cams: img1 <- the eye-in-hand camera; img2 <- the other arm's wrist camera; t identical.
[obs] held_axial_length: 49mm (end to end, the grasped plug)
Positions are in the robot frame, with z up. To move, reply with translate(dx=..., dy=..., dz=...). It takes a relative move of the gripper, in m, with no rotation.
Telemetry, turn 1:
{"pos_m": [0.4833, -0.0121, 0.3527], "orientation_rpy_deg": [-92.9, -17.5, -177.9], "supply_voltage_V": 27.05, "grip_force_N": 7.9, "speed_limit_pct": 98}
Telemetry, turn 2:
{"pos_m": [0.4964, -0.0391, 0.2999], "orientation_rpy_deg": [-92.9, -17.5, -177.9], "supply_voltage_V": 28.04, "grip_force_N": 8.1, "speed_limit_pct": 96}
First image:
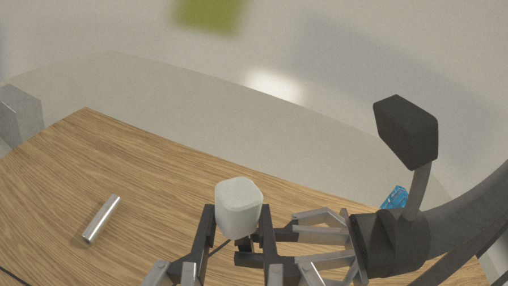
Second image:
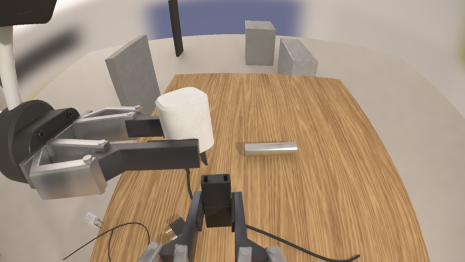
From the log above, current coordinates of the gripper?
[0.4964, -0.0391, 0.2999]
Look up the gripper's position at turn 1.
[0.4833, -0.0121, 0.3527]
